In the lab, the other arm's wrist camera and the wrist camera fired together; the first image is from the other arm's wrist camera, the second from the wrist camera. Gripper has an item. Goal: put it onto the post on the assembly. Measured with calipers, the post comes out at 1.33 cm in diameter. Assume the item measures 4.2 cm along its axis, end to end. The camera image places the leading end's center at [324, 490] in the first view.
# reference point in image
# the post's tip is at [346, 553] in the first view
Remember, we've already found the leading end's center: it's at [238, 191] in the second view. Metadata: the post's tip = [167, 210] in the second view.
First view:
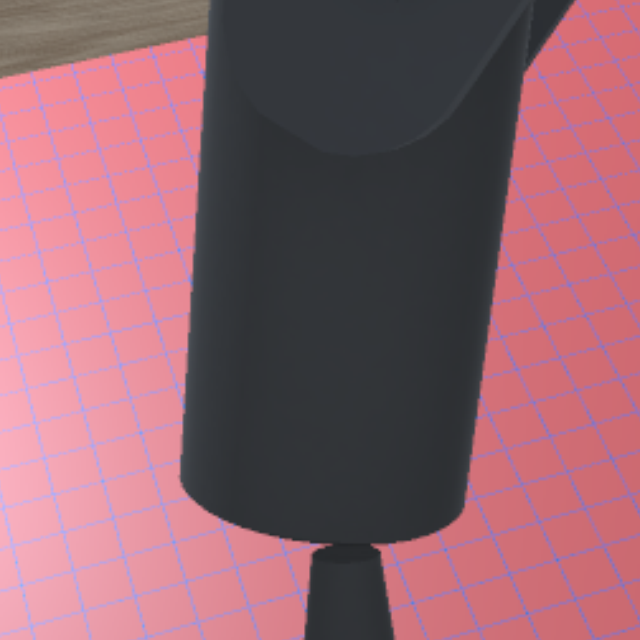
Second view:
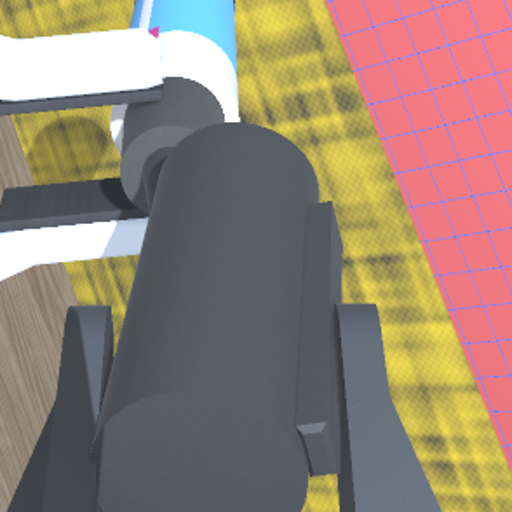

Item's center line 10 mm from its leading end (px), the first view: [339, 336]
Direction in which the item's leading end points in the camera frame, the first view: [-0.15, 0.91, 0.38]
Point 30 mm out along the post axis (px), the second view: [155, 353]
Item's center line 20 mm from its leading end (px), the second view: [222, 306]
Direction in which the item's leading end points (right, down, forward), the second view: [0.08, -0.38, 0.92]
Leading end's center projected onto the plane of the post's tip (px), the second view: [238, 185]
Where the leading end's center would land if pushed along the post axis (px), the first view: [325, 516]
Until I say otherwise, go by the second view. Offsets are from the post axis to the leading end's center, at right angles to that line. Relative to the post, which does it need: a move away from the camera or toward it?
away
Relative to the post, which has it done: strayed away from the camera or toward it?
toward
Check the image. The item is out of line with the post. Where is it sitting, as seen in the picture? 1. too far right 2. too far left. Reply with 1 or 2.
1
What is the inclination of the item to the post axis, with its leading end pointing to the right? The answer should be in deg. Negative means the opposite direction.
5
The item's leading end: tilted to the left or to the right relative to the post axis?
Right
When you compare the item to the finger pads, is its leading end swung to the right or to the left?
Right
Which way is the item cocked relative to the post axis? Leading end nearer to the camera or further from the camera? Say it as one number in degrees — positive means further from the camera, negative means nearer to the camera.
-9
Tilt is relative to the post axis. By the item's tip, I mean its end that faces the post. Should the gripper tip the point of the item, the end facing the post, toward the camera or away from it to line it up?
Away from it
